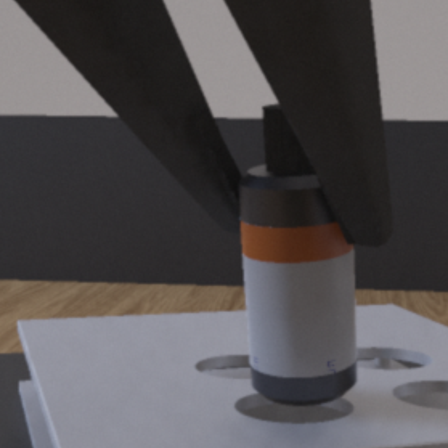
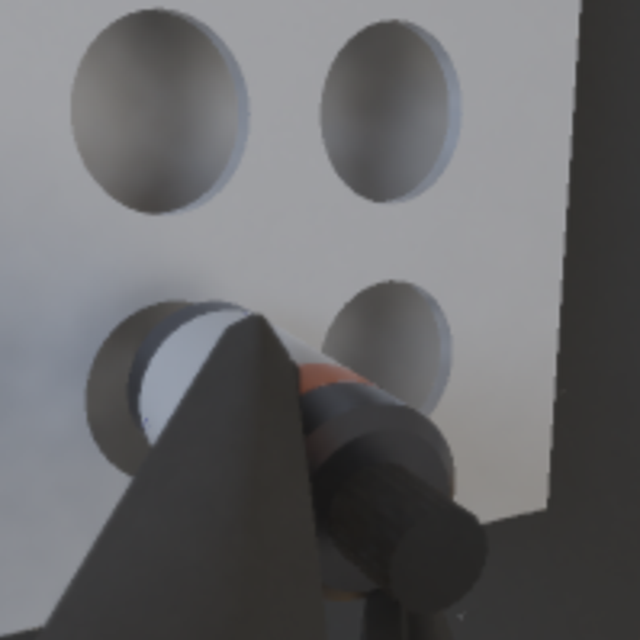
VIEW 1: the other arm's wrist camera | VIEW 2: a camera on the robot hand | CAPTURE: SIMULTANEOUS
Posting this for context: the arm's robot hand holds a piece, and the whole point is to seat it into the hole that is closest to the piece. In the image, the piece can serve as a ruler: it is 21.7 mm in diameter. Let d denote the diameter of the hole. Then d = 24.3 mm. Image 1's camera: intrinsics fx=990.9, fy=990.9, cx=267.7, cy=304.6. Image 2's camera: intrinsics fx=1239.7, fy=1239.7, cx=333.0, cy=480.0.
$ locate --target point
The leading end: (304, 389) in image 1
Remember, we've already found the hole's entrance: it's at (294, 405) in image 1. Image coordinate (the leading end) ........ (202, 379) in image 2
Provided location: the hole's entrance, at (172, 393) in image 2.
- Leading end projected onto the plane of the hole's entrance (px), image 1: (304, 402)

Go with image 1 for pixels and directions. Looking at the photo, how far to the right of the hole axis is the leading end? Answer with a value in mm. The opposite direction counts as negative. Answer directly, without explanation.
2.1

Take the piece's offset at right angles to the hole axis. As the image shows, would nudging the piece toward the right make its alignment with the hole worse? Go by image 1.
Yes
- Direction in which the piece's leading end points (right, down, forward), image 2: [-0.47, -0.36, 0.81]
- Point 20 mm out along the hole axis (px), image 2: (249, 427)
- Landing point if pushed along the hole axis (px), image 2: (192, 375)

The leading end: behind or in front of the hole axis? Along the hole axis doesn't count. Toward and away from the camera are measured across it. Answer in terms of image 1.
Behind

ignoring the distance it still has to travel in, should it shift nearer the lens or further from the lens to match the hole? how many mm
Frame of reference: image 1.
nearer the lens, 3.0 mm
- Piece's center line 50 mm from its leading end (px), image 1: (292, 144)

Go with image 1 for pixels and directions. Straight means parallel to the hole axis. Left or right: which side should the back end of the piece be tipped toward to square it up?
Right

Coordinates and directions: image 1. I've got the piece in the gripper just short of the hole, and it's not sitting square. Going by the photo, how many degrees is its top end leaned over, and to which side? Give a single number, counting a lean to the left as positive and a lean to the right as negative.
4°
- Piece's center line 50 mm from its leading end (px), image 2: (398, 530)

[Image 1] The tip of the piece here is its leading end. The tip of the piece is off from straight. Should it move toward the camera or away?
toward
